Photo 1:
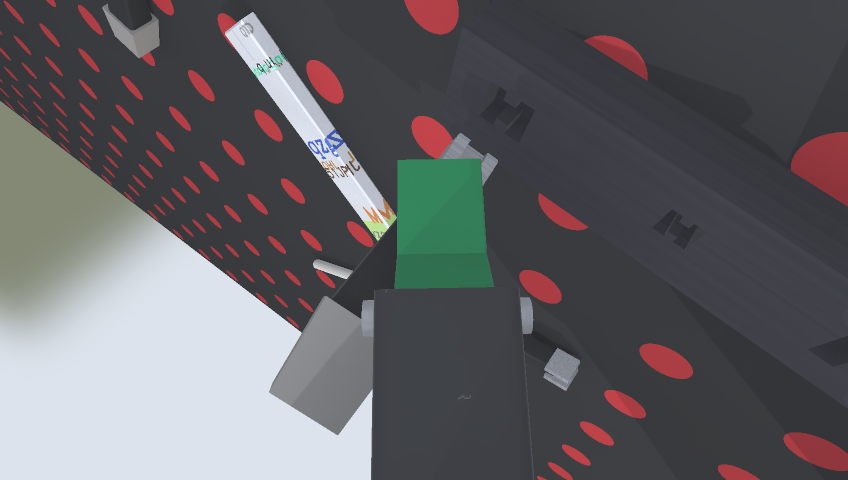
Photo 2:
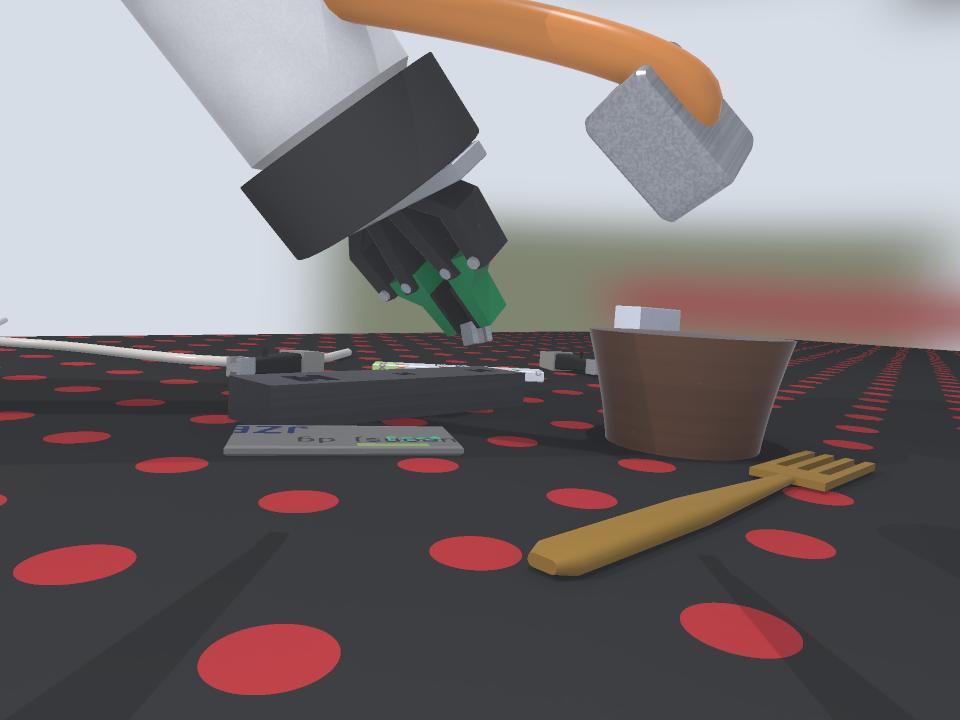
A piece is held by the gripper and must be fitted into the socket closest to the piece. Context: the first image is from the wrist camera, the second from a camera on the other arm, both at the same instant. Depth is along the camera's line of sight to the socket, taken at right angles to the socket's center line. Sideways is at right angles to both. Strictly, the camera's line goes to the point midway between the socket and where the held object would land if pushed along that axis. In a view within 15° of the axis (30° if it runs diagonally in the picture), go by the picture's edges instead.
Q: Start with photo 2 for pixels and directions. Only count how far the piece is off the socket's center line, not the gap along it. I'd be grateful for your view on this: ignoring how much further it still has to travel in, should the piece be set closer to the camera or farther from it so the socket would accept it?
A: closer
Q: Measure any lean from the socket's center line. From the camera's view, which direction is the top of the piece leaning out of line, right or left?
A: Left
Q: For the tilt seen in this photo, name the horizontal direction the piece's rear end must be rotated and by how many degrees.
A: Right, 14°
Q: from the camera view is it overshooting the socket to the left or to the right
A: to the left
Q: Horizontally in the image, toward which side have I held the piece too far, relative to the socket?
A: The left.
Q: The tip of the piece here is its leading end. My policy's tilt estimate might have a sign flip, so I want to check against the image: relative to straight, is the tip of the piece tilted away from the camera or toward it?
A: The tip is tilted toward the camera.
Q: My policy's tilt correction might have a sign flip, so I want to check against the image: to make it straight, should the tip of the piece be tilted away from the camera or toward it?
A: The tip should be tilted away from the camera.
